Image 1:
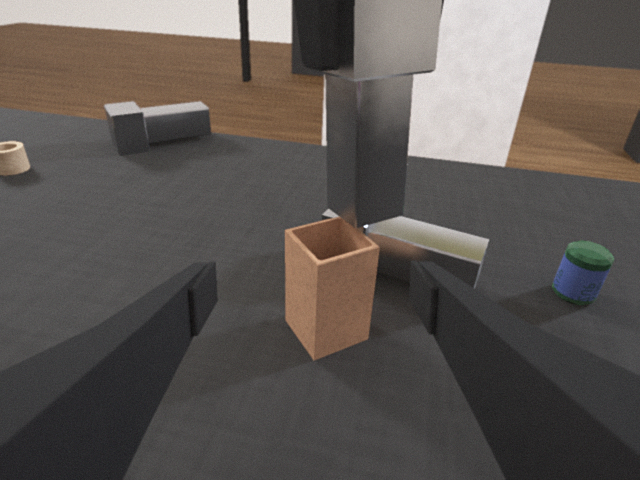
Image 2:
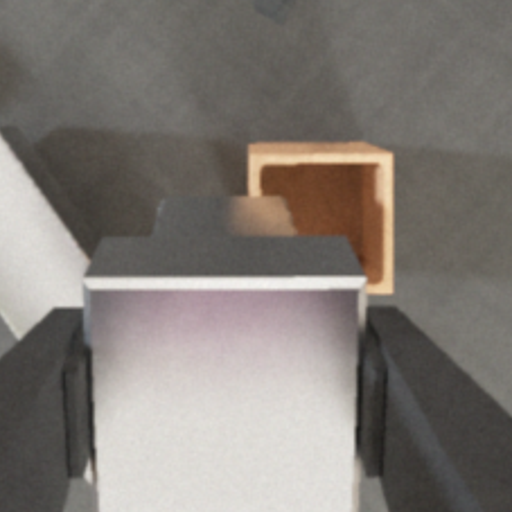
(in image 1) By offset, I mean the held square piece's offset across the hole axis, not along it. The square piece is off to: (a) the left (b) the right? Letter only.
b

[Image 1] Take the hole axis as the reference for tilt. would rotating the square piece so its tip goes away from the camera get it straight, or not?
yes

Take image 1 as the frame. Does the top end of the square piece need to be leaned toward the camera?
Yes

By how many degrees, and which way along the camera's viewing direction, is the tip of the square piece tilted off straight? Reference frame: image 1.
4° toward the camera

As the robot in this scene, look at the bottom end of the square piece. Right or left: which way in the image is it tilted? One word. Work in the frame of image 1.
right

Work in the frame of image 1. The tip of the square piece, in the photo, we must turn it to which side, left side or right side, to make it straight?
left

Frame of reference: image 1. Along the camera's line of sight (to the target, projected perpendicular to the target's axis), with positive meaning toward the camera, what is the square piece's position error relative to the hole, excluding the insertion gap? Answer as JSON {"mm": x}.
{"mm": -15.7}
